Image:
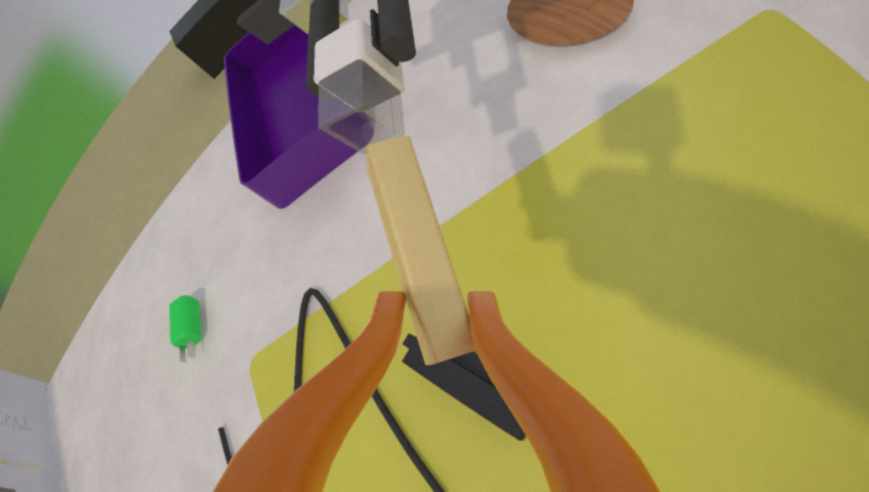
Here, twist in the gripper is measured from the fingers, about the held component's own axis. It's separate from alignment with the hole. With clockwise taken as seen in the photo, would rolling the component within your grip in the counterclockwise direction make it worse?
No

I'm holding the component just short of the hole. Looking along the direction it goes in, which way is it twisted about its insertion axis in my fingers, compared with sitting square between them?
Clockwise

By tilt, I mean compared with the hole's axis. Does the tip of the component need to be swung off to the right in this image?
Yes.

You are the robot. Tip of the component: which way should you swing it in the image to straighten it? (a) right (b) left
a

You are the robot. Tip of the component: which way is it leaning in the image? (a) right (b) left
b

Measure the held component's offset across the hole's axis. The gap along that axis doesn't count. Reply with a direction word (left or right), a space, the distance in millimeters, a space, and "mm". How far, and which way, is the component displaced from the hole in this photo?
right 6.9 mm

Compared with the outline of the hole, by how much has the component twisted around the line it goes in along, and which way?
Clockwise, 35°.

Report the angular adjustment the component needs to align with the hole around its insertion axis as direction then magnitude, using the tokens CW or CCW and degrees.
CCW 35

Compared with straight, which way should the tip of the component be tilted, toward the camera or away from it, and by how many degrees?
Away from the camera, 3°

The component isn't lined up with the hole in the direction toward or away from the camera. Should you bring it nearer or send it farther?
Farther

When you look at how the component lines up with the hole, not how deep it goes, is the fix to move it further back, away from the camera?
Yes

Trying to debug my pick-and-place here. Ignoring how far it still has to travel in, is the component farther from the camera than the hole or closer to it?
Closer
